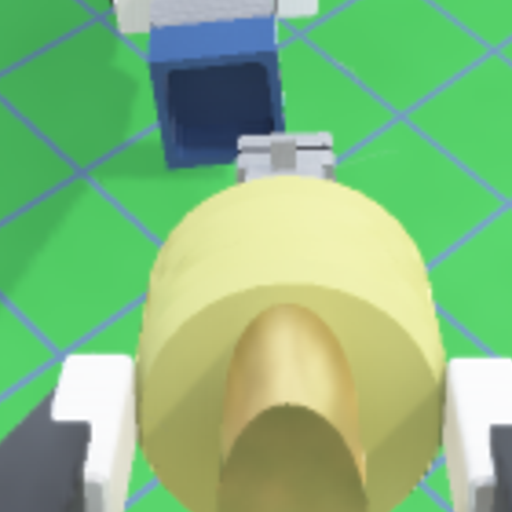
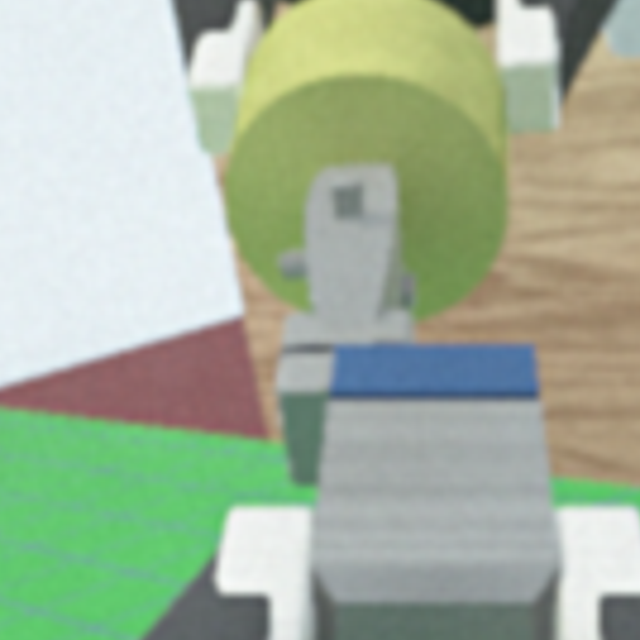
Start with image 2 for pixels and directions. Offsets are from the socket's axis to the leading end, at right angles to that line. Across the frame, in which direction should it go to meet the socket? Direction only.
right
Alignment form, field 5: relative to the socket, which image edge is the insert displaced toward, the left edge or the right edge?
Left edge
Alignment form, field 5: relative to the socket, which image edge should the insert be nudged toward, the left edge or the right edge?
Right edge
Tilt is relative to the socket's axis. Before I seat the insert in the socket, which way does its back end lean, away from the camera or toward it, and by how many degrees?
Toward the camera, by 13 degrees.
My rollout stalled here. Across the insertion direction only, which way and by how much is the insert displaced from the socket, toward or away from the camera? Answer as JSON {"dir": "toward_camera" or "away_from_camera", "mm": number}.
{"dir": "away_from_camera", "mm": 5.2}
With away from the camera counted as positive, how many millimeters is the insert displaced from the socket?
5.2 mm
